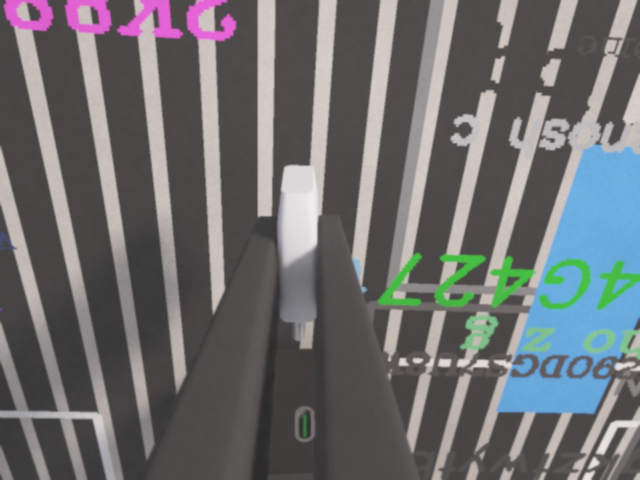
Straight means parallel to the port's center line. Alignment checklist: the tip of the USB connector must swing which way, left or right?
right

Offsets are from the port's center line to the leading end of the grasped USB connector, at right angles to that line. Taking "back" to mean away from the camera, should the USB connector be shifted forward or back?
back

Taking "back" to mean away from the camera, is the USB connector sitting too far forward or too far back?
too far forward

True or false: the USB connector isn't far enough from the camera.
True
